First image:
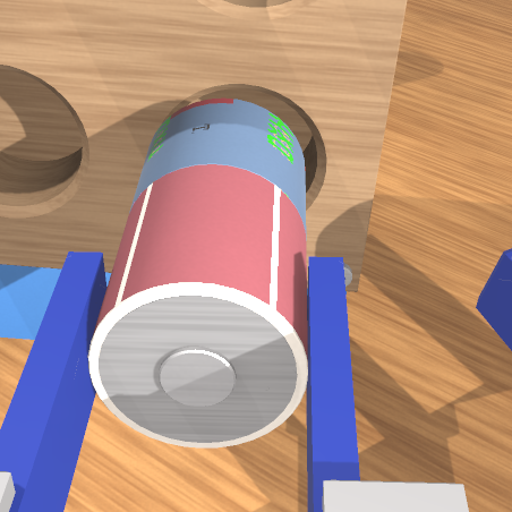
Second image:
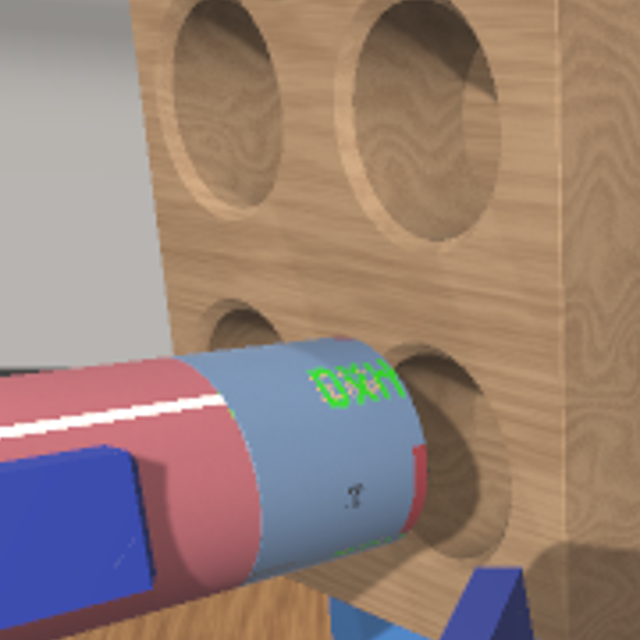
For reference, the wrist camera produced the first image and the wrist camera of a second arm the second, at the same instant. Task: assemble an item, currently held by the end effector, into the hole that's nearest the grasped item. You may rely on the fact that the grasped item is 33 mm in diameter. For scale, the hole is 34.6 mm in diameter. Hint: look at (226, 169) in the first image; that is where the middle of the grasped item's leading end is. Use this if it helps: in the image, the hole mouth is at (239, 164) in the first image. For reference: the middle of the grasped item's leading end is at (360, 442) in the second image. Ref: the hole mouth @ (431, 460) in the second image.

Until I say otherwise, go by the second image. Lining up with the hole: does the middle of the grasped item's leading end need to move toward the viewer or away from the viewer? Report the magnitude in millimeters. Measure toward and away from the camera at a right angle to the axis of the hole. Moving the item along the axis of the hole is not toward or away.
toward, 0.8 mm
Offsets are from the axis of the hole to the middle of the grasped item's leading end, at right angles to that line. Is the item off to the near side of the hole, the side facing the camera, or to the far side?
far
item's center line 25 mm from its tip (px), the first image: (216, 237)
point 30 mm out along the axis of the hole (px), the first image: (230, 241)
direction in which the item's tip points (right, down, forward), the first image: [0.03, -0.56, 0.83]
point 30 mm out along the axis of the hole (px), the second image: (257, 501)
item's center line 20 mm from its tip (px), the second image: (237, 467)
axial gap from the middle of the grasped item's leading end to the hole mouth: 11.0 mm
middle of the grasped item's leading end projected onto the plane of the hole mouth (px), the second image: (419, 430)
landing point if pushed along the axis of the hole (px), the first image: (229, 144)
